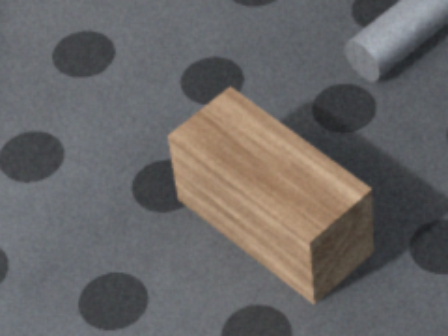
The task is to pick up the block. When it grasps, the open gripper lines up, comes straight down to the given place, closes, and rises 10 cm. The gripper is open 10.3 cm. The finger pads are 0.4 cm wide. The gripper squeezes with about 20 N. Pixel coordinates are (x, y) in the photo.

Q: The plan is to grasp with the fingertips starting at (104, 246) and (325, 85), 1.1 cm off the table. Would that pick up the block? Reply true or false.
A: true
